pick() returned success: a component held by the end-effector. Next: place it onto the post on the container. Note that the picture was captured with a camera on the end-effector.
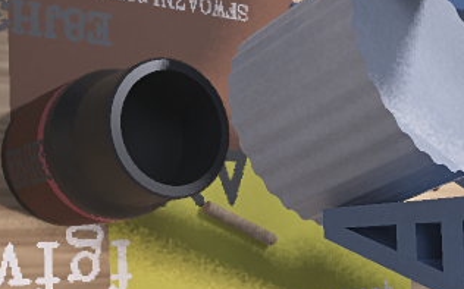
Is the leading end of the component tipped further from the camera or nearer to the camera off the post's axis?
Nearer
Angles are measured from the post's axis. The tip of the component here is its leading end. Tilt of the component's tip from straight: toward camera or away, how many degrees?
Toward, 12°
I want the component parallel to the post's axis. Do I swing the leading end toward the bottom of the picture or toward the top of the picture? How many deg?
Up, 12°
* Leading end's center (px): (306, 126)
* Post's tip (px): (173, 127)
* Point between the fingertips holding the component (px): (351, 93)
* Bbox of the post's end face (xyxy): [111, 59, 229, 195]
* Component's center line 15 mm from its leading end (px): (371, 91)
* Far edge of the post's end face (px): (226, 114)
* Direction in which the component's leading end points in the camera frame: [-0.66, 0.32, 0.68]
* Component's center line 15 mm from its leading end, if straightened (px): (366, 112)
